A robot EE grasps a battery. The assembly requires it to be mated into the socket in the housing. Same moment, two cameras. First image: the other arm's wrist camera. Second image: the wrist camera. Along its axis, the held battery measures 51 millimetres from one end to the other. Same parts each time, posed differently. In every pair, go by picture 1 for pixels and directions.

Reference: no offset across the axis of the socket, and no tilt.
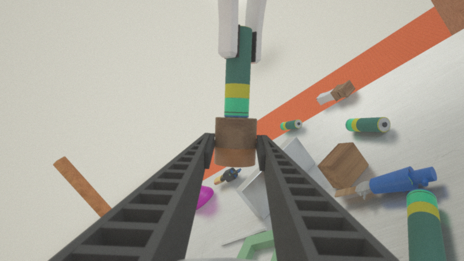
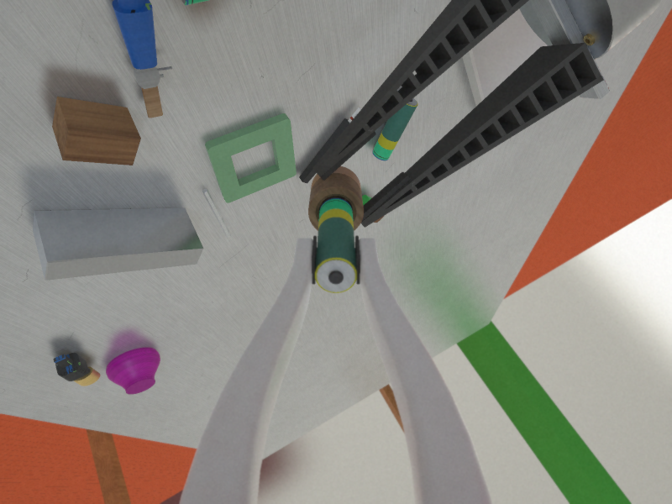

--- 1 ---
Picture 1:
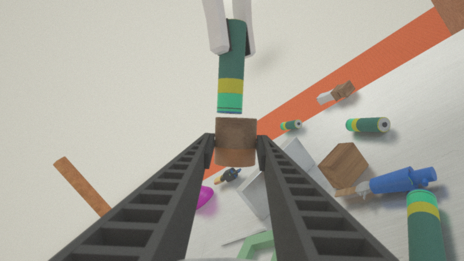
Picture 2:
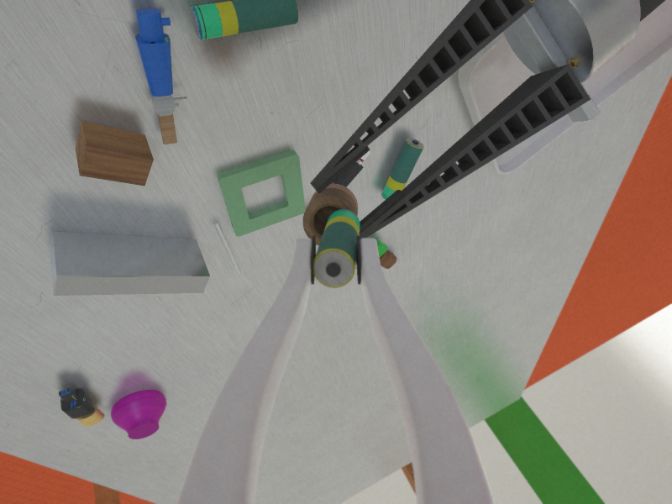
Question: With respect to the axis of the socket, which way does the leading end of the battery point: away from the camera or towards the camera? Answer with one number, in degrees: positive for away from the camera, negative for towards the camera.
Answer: -1
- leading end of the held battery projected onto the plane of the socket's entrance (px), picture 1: x=229, y=117
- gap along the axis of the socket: 0.0022 m

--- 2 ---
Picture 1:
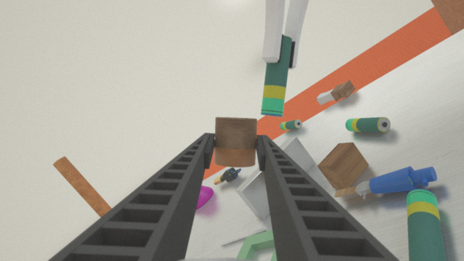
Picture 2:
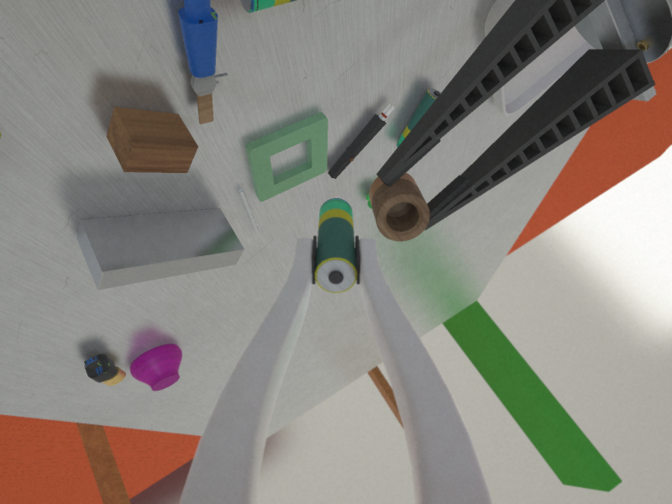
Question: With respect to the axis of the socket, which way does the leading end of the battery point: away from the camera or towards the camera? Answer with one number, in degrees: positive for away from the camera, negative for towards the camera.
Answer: -1
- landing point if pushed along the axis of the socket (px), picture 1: x=271, y=118
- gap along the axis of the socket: 0.0017 m
